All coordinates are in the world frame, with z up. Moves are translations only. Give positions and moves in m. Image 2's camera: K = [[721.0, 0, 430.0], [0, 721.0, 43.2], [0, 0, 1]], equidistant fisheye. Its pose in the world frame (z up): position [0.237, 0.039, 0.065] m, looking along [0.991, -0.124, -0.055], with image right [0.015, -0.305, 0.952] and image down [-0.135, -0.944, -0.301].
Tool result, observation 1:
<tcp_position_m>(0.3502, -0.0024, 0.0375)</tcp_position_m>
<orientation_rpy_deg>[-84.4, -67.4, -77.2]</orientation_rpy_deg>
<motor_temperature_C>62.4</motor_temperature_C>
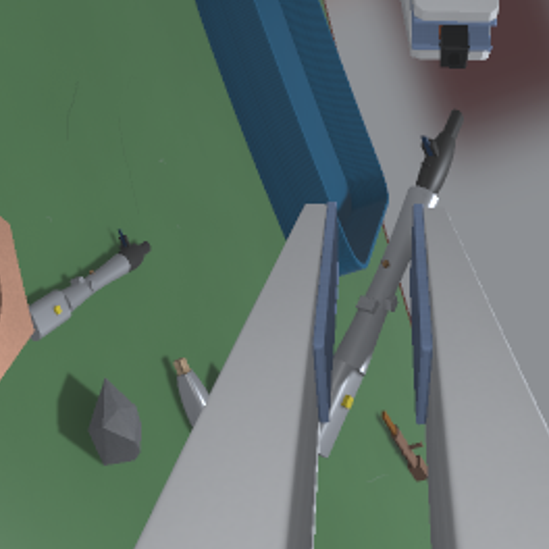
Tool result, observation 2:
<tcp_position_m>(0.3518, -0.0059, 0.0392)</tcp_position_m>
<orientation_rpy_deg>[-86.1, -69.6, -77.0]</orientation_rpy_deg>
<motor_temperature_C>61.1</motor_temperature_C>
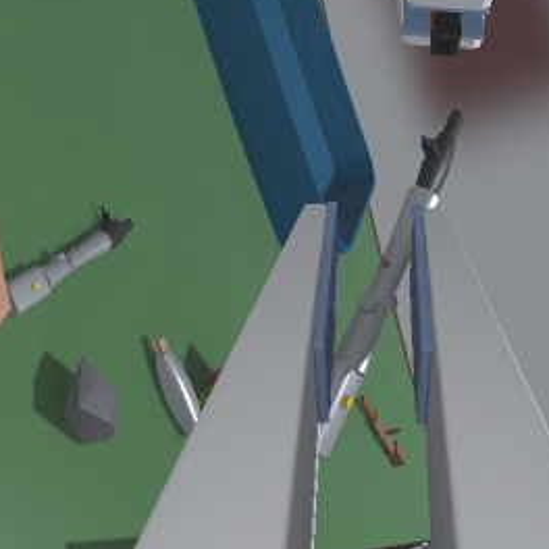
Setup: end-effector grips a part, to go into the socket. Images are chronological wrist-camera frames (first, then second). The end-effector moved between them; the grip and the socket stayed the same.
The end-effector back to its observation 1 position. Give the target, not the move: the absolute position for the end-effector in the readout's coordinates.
(0.3502, -0.0024, 0.0375)

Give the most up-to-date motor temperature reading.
61.1 C
